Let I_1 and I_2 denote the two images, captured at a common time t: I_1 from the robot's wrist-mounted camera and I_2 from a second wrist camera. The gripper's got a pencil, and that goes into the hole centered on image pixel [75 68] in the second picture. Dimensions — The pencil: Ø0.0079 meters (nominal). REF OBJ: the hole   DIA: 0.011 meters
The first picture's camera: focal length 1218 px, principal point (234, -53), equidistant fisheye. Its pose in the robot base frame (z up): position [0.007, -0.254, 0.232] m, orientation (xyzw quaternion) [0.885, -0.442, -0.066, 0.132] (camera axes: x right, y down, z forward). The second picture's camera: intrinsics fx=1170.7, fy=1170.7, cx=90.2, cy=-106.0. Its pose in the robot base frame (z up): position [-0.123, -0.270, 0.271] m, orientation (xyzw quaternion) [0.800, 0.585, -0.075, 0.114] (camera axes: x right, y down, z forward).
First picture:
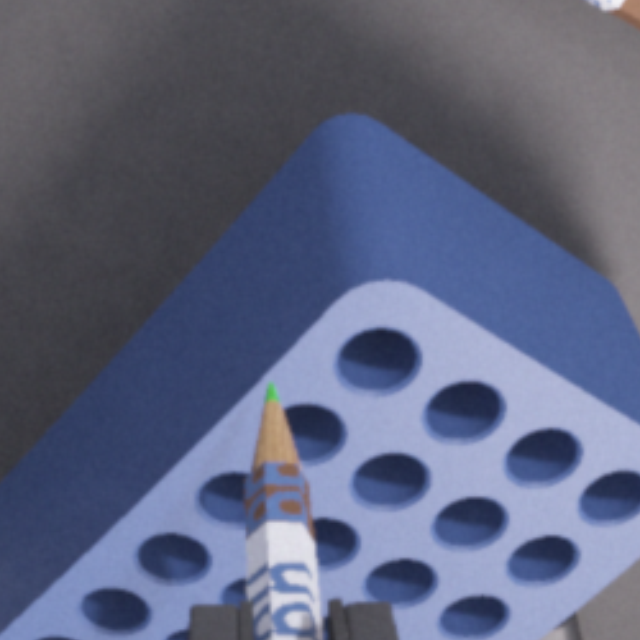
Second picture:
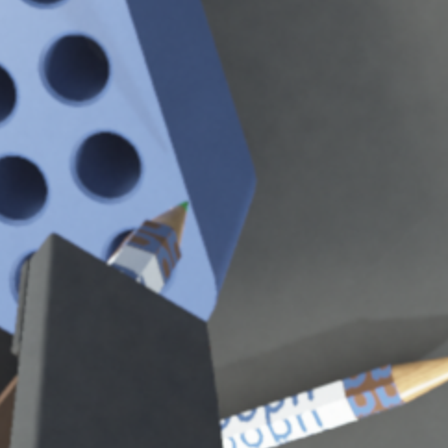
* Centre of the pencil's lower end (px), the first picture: (270, 384)
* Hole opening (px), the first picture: (235, 501)
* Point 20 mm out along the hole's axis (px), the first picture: (235, 597)
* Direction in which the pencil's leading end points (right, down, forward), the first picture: [-0.01, -0.35, 0.94]
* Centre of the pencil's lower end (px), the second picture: (186, 203)
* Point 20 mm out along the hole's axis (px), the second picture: (37, 102)
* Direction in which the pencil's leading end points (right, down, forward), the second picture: [0.31, -0.07, 0.95]
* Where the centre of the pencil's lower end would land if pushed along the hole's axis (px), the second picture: (190, 193)
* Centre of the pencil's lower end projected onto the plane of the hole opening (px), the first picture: (270, 365)

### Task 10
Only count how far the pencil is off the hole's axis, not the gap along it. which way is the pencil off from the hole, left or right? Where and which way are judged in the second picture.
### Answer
right

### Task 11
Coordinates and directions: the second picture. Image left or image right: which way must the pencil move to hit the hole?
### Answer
Image left

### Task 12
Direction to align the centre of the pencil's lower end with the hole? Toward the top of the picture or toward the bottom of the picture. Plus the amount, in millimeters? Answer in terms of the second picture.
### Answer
18.6 mm up

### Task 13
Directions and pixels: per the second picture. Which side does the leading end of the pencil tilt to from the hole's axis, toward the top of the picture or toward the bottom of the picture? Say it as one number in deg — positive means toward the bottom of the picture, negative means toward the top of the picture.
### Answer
+1

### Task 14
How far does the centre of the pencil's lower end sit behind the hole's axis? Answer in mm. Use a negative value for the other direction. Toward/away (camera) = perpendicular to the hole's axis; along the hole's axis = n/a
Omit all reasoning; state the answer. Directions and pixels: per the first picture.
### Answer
-25.7

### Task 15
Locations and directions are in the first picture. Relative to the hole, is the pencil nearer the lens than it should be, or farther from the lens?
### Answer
Nearer
